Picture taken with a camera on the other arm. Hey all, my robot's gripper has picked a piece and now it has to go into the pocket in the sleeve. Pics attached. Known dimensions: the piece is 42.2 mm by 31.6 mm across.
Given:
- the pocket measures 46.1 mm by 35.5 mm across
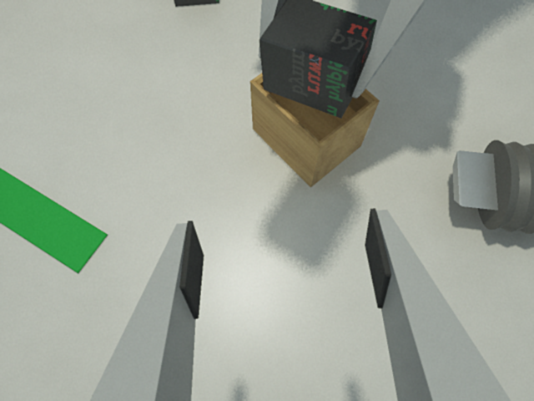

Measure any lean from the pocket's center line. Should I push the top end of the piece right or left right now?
Right
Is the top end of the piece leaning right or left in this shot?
Left.
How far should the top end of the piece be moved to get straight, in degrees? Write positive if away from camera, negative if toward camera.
-3.4°
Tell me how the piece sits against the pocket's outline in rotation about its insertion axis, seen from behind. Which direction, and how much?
Counterclockwise, 21.7 degrees
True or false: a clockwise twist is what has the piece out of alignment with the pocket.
False
